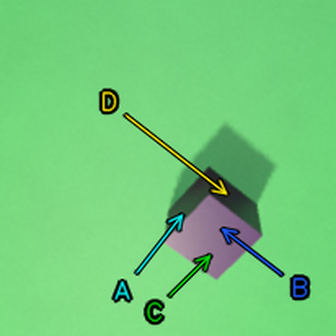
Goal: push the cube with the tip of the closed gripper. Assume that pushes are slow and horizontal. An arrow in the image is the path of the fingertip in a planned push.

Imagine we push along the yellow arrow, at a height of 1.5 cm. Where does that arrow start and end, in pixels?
From [125, 115] to [226, 193]

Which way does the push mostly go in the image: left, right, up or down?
right

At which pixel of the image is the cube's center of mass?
[212, 222]

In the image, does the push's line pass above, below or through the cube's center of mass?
Above it

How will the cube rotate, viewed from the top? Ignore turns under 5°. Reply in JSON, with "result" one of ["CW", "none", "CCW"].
{"result": "CW"}
